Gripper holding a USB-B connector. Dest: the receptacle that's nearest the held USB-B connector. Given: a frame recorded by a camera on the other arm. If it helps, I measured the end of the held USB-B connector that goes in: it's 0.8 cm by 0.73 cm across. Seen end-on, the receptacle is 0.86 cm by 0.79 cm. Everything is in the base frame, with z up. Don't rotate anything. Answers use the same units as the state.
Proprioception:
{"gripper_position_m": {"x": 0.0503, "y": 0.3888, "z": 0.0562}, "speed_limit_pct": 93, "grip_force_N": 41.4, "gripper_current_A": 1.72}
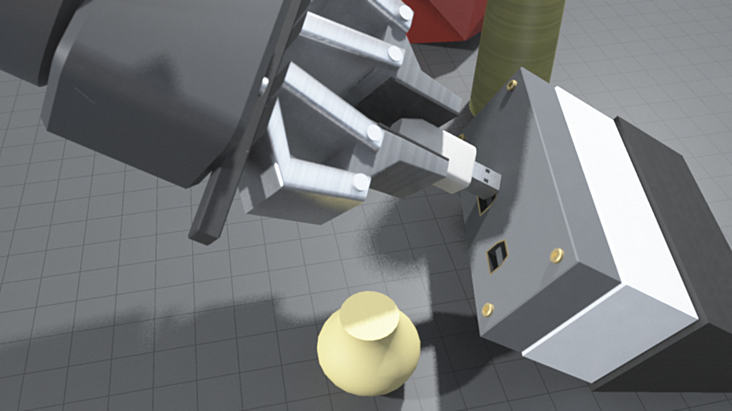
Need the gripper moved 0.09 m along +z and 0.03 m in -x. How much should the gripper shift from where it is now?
{"x": -0.0300, "y": 0.0000, "z": 0.0900}
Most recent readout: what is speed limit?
93%
